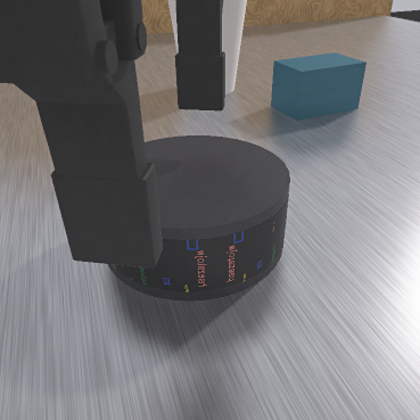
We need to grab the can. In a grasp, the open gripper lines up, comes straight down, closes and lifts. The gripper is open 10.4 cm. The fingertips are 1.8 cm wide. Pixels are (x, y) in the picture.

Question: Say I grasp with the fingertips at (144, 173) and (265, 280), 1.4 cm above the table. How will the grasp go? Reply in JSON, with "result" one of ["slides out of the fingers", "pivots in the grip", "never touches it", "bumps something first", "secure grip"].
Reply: {"result": "secure grip"}
